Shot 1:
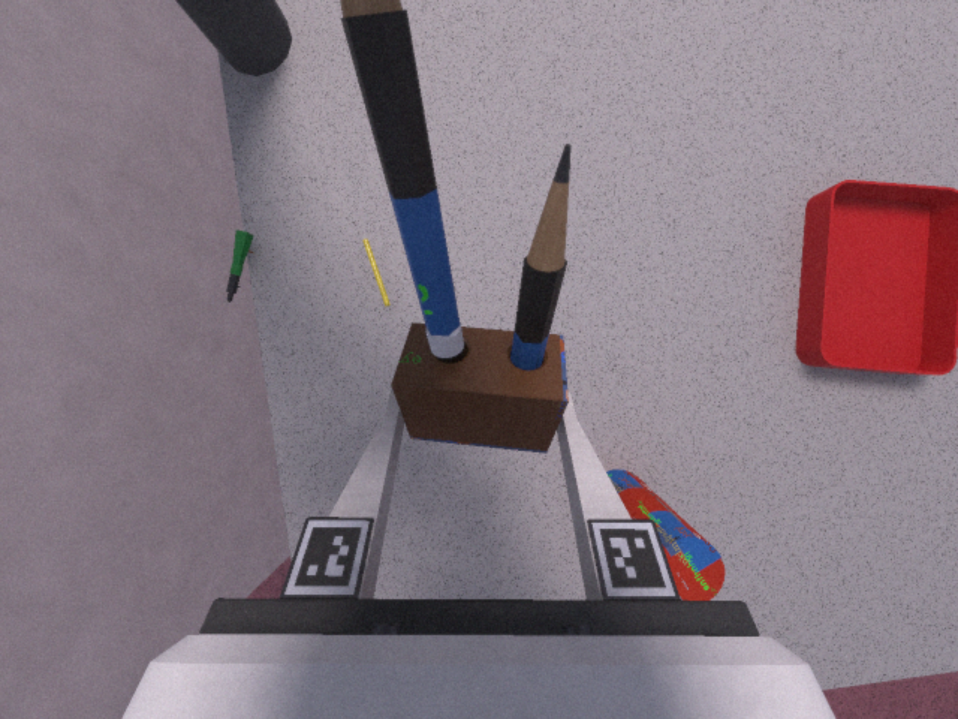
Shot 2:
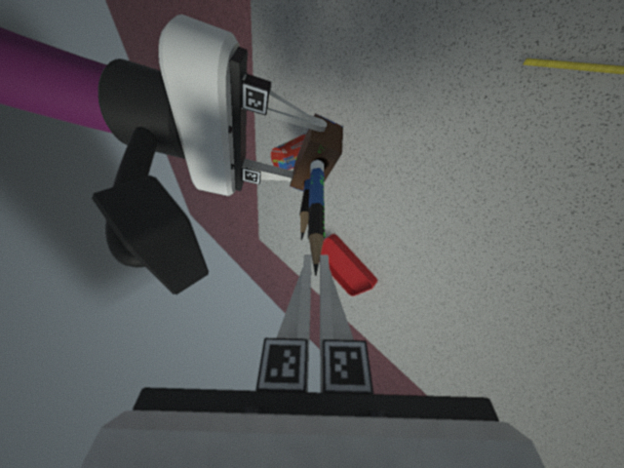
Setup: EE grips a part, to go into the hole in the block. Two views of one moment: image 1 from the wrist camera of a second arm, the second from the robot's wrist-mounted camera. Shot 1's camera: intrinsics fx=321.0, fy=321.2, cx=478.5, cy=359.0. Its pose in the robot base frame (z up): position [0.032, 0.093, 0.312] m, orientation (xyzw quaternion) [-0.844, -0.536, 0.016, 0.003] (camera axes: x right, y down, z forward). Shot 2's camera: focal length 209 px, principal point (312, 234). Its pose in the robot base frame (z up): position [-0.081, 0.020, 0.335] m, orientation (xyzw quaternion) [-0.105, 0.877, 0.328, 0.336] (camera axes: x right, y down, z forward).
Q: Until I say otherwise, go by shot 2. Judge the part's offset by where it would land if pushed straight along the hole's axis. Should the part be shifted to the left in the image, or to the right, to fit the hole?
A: It should be shifted to the right.
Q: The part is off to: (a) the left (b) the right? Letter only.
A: a
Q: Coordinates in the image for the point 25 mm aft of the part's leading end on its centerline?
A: (316, 186)
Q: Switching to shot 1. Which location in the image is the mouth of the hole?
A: (451, 348)
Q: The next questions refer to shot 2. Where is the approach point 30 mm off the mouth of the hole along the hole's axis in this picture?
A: (317, 191)
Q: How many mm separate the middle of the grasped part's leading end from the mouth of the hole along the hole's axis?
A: 3.8 mm
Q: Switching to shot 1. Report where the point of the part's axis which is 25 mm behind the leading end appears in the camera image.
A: (432, 277)
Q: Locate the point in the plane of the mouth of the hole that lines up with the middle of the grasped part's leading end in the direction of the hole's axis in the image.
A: (448, 355)
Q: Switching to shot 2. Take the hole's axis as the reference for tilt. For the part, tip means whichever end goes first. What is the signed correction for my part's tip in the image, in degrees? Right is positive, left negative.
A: 4°
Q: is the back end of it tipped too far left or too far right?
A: right
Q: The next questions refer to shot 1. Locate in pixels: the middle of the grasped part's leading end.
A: (447, 347)
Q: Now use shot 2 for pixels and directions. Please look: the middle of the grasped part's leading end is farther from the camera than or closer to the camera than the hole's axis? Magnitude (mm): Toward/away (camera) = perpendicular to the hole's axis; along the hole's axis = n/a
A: 1.3 mm closer
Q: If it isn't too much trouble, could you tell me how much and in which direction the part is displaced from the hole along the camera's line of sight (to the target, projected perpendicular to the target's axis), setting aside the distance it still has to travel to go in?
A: 1.3 mm toward the camera
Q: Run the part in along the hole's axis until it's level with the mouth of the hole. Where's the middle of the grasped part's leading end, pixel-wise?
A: (317, 162)
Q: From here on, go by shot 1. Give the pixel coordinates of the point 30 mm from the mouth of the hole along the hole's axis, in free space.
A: (444, 268)
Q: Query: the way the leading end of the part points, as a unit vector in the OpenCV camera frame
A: [0.08, 0.67, 0.74]
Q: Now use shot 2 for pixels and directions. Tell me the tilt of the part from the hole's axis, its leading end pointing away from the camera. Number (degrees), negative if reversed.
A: 5
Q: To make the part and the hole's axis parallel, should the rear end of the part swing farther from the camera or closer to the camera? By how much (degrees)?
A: 5 degrees farther
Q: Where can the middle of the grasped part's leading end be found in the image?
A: (317, 165)
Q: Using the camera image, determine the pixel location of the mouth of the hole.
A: (321, 164)
